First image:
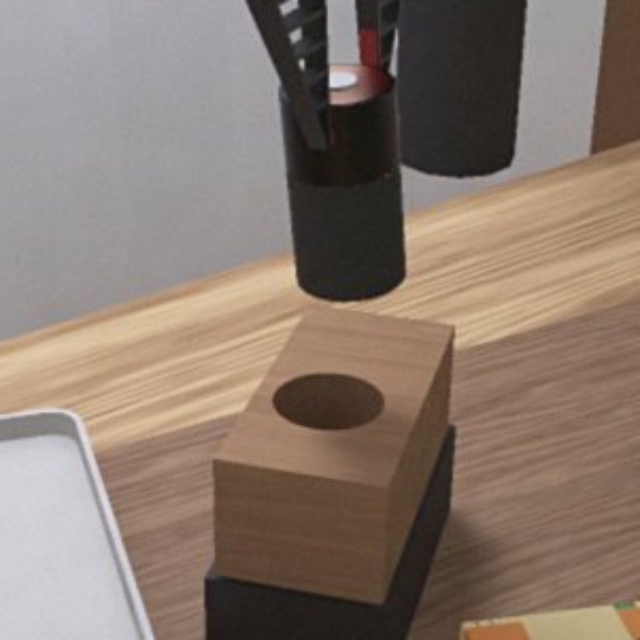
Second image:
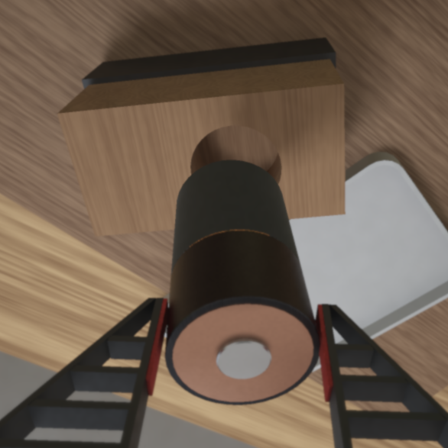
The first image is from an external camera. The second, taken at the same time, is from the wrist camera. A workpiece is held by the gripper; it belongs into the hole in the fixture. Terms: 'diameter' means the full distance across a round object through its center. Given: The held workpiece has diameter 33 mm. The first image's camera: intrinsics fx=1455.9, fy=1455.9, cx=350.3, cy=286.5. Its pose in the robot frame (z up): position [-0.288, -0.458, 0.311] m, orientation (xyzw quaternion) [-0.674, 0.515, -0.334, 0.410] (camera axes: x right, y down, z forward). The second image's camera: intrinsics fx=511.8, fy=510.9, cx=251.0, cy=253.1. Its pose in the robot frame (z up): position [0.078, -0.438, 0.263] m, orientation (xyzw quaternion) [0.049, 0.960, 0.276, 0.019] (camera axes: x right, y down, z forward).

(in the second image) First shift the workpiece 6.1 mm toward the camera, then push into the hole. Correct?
Not yet. That move goes the wrong way. Swing the workpiece's tail end 5 degrees left and 3 degrees toward the camera, pivoting on its tip. Move the workpiece 6.1 mm away from the camera. Then guide it straight in.
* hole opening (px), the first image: [328, 400]
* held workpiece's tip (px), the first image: [351, 275]
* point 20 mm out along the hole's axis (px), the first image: [330, 344]
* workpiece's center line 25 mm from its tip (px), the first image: [345, 200]
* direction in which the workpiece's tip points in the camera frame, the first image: [0.07, 0.87, 0.49]
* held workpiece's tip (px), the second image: [230, 208]
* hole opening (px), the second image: [236, 170]
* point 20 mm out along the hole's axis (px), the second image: [234, 192]
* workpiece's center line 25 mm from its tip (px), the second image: [234, 256]
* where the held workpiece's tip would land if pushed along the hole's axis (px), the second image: [235, 154]
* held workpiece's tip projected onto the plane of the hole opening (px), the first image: [347, 404]
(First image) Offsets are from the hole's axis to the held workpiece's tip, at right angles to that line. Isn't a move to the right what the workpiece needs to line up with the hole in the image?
No
